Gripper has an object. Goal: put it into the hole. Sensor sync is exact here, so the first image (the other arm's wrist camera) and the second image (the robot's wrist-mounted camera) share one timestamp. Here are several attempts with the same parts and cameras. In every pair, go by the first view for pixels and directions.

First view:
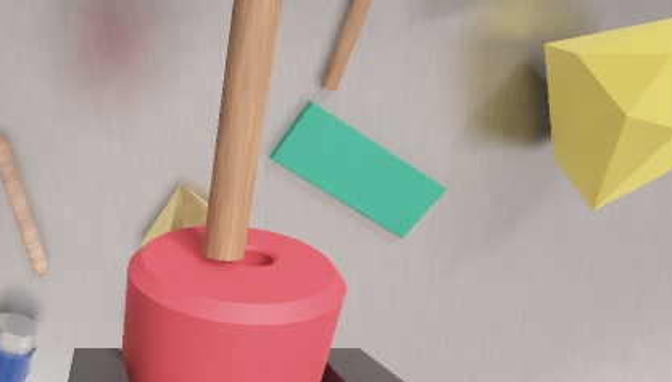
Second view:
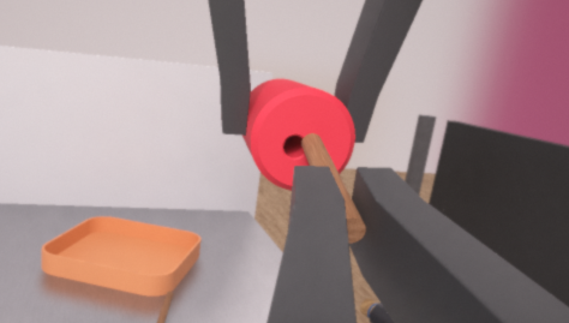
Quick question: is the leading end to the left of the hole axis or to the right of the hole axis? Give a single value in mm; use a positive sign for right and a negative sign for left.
-5
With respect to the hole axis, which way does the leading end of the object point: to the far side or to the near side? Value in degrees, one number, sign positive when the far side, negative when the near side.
-10.6
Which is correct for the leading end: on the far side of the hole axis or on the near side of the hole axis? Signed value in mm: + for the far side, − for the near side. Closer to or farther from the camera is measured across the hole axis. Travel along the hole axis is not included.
-3
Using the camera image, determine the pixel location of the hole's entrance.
(250, 255)
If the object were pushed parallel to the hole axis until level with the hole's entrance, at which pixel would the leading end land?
(221, 260)

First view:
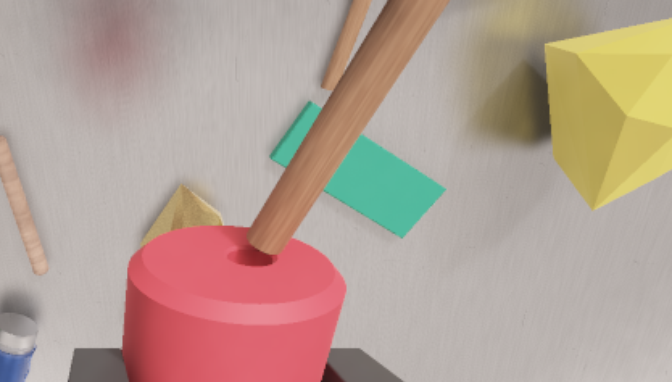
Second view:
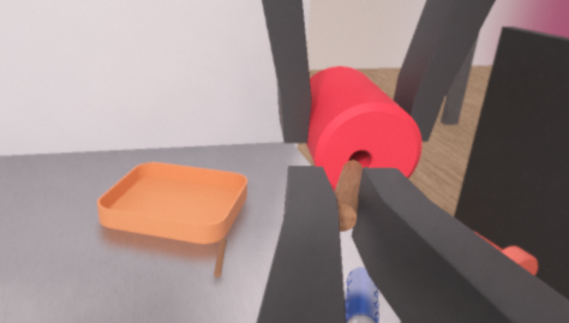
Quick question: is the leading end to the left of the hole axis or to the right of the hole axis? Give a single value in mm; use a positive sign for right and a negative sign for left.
2
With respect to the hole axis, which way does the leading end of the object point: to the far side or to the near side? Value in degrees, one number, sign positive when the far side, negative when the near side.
6.7
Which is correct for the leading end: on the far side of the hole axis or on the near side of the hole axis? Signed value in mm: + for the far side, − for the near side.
3
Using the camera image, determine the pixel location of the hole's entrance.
(250, 255)
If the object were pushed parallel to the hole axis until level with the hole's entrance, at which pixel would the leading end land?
(262, 249)

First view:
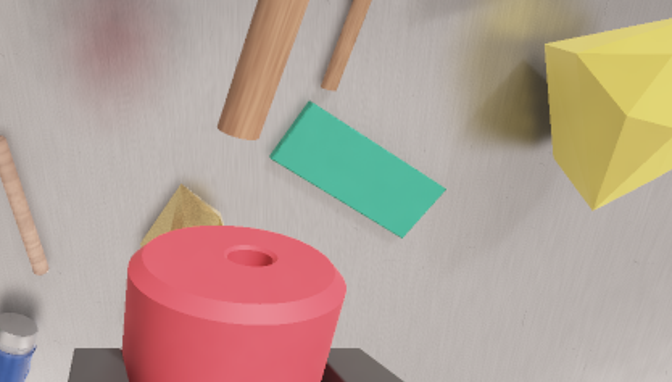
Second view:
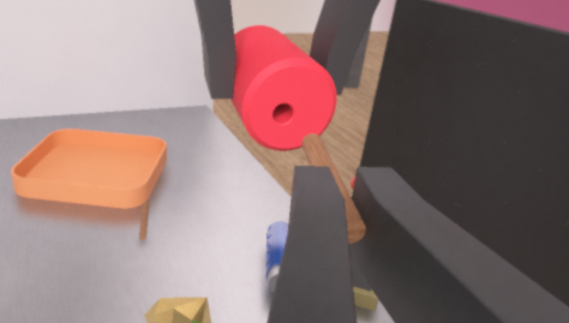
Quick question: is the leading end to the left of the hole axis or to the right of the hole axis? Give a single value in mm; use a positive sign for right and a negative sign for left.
-5
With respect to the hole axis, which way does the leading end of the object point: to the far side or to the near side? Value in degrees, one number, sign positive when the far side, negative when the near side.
0.8
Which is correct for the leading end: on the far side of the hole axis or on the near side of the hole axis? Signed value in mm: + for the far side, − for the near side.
1
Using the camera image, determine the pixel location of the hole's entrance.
(250, 255)
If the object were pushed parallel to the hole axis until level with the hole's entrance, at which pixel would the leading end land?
(219, 248)

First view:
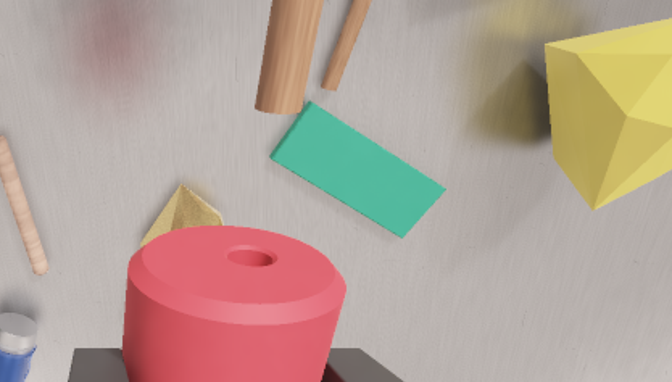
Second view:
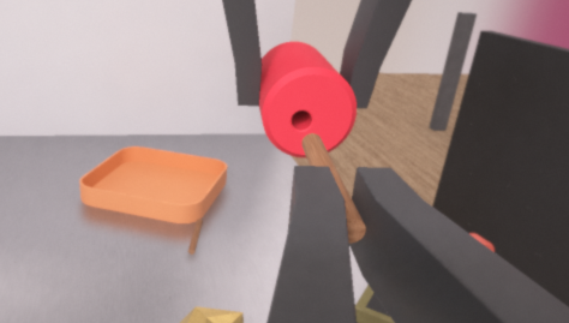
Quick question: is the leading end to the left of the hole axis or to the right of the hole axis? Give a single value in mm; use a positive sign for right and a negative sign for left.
0
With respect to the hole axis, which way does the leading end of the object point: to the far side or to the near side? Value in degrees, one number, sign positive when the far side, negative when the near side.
0.0
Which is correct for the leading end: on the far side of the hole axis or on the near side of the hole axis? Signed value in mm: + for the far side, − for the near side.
0
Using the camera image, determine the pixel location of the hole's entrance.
(250, 255)
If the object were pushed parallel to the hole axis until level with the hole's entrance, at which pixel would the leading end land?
(250, 255)

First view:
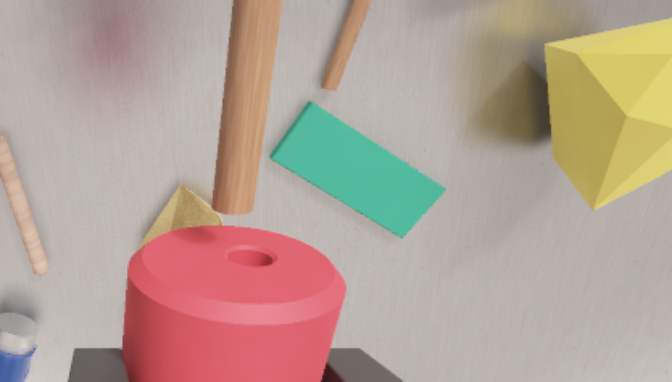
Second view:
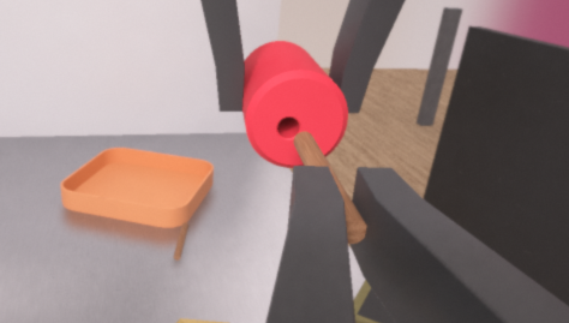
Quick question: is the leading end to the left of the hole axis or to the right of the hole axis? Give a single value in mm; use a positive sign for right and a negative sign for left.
-4
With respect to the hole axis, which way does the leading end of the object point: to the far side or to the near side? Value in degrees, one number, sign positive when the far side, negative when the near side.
0.0
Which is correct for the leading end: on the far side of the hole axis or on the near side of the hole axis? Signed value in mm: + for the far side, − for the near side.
0
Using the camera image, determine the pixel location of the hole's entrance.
(250, 255)
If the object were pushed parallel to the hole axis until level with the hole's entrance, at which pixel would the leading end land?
(225, 251)
